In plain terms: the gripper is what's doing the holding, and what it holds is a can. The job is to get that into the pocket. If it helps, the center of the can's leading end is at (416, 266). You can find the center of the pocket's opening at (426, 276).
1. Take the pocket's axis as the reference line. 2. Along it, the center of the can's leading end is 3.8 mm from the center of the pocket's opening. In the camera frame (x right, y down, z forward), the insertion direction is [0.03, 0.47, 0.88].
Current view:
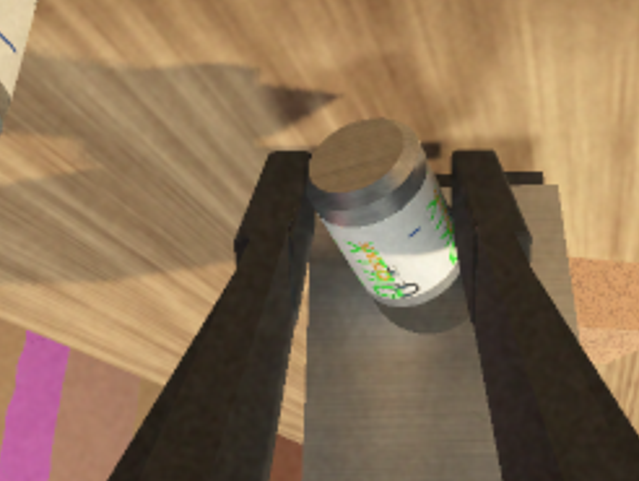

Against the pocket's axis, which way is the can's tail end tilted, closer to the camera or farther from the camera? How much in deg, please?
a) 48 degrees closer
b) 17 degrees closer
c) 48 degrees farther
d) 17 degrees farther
d

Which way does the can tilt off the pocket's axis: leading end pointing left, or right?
right

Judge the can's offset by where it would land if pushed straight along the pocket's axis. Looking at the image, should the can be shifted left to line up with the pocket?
No

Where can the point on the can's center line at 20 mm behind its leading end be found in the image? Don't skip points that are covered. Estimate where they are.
(380, 199)

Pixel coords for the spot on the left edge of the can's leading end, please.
(375, 273)

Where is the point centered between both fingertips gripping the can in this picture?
(382, 188)

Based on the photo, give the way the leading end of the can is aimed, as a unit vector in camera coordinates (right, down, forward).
[0.34, 0.68, 0.65]

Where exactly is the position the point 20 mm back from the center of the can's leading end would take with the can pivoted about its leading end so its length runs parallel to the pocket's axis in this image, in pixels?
(416, 225)

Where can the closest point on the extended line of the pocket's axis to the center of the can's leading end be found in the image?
(427, 269)

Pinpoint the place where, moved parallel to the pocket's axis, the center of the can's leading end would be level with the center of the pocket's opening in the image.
(415, 273)
